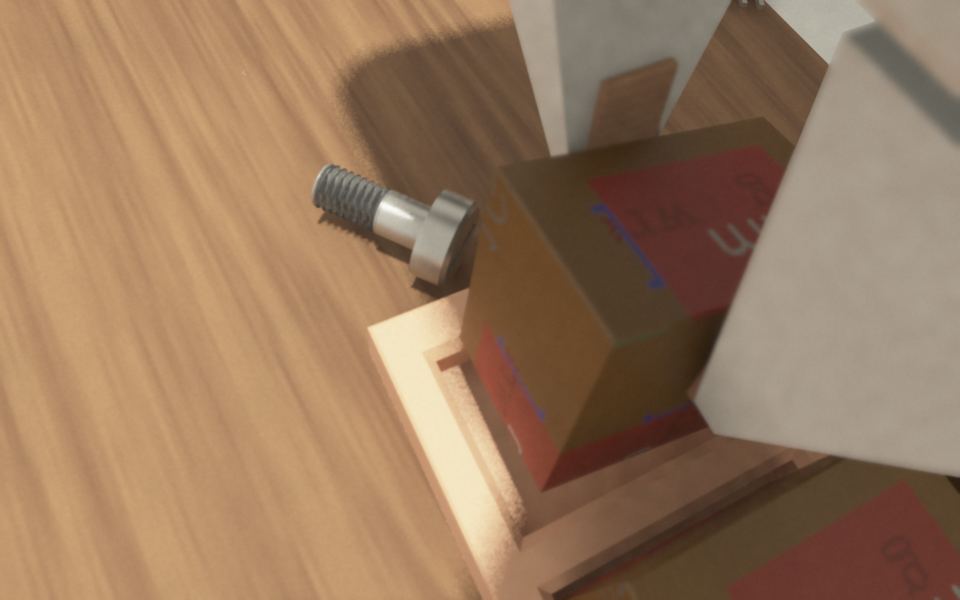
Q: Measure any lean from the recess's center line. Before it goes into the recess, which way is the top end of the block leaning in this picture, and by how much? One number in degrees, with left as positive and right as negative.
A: -2°
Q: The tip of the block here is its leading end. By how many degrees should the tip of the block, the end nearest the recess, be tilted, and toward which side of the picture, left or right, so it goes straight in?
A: 2° to the right
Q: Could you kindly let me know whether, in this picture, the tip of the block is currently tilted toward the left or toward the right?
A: The tip is tilted toward the left.
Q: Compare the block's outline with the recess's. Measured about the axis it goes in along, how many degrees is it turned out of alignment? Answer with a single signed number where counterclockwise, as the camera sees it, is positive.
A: -4 degrees
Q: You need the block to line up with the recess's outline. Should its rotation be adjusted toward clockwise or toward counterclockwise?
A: It should be adjusted toward counterclockwise.
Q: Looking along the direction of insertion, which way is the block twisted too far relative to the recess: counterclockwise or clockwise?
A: clockwise
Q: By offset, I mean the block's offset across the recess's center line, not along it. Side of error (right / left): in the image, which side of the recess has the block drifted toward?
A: Right
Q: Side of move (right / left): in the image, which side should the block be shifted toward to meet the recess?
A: Left
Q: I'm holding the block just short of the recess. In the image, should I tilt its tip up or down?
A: Up
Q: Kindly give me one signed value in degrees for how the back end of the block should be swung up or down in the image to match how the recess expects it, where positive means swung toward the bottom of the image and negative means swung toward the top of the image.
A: +13°
